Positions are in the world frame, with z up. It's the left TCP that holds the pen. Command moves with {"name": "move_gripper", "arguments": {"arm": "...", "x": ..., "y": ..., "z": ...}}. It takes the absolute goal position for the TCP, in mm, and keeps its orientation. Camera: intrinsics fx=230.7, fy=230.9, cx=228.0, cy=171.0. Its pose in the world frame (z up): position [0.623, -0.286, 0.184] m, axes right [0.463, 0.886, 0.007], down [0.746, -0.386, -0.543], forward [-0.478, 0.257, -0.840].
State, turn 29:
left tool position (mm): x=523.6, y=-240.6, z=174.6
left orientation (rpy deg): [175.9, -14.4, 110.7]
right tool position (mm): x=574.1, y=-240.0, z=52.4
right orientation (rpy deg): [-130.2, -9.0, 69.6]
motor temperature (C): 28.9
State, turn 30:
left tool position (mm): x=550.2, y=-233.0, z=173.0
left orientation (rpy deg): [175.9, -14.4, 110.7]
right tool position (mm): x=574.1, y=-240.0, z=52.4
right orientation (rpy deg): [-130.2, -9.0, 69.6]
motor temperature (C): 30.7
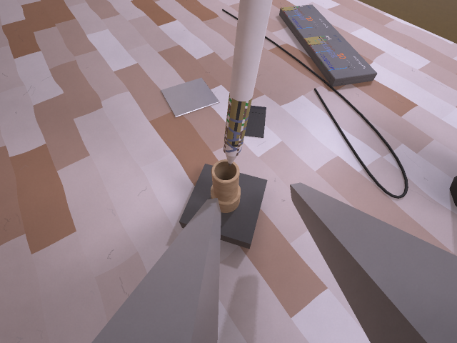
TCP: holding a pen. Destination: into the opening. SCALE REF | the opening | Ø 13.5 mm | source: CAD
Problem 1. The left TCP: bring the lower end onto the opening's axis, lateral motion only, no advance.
{"name": "move_gripper", "arguments": {"arm": "left", "x": 552.3, "y": -237.0, "z": 173.0}}

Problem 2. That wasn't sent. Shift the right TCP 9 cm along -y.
{"name": "move_gripper", "arguments": {"arm": "right", "x": 574.1, "y": -330.0, "z": 52.4}}
